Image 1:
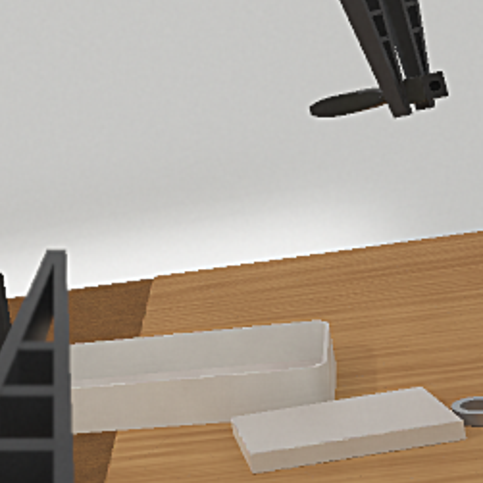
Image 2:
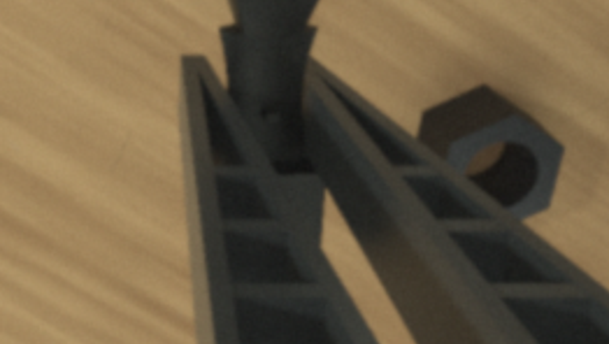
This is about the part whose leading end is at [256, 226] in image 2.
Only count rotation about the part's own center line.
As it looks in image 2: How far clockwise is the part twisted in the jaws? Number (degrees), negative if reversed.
-3
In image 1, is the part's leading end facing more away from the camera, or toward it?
toward
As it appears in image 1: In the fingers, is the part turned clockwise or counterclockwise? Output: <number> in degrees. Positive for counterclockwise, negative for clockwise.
-3
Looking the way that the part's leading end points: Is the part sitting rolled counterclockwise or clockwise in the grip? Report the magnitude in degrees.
3° counterclockwise
